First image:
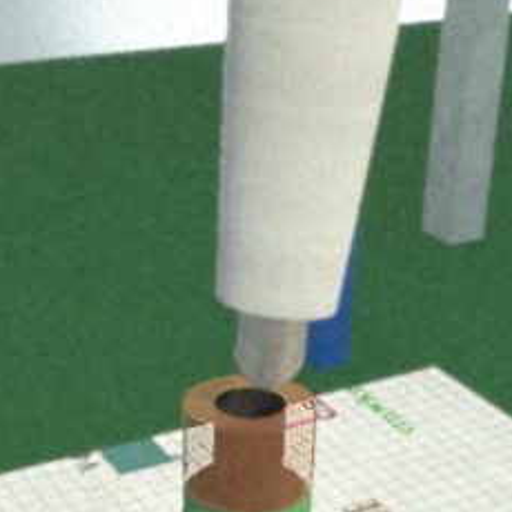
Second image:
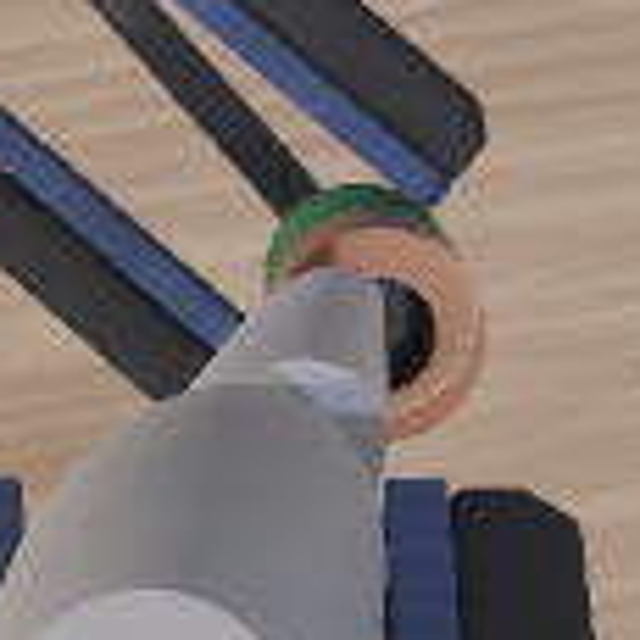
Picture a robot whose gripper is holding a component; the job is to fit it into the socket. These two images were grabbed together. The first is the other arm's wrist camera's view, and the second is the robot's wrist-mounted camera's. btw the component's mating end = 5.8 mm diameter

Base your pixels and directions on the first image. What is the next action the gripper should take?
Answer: Swing the component's back end 4.4 degrees left and 3.9 degrees away from the camera, pivoting on its tip. Shift the component 1.3 mm left and 4.0 mm away from the camera. Then slide it straight in.
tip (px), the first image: (266, 378)
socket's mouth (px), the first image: (250, 403)
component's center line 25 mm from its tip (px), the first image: (301, 96)
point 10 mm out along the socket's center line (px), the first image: (253, 300)
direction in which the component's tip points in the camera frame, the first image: [-0.10, 0.86, 0.50]
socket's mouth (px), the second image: (379, 336)
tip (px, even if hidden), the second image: (313, 319)
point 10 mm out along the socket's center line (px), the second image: (388, 365)
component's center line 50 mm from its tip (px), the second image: (228, 524)
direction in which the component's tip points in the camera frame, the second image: [0.11, -0.12, 0.99]
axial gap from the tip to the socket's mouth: 4.3 mm
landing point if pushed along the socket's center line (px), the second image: (311, 308)
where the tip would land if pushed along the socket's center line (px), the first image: (264, 422)
